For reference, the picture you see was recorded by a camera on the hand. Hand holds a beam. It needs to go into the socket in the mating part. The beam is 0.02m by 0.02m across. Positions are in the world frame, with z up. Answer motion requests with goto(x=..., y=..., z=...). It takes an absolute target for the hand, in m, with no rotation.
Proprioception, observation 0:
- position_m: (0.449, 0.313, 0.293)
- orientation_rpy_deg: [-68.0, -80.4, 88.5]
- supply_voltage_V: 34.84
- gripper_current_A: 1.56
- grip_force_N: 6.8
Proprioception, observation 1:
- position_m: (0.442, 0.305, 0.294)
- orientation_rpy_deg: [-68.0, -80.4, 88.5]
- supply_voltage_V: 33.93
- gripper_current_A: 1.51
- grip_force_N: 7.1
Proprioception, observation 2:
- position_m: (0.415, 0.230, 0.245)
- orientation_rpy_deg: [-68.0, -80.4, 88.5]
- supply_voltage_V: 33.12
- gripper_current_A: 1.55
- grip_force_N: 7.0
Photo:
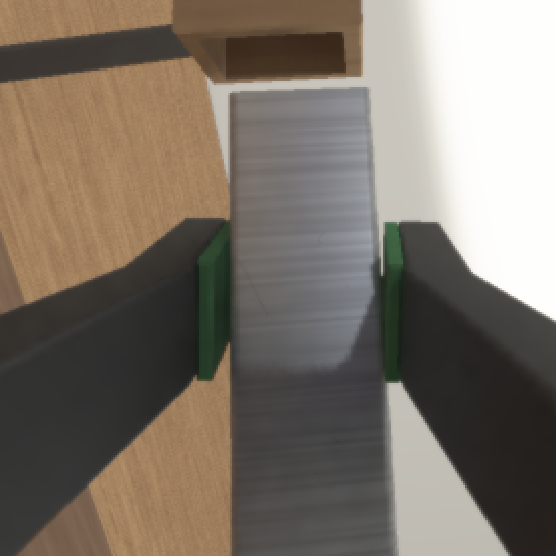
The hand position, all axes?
(0.415, 0.230, 0.245)
